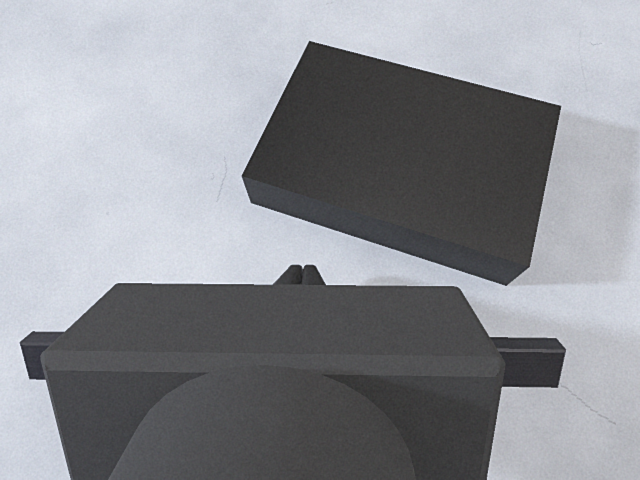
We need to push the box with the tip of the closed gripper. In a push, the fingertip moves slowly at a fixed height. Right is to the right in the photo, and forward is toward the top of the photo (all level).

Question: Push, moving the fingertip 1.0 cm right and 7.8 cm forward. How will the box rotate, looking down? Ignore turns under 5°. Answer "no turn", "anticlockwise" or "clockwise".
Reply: clockwise

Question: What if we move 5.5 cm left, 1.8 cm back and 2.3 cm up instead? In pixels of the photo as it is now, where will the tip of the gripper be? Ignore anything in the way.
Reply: [111, 305]

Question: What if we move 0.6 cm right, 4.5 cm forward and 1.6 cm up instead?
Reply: [319, 140]
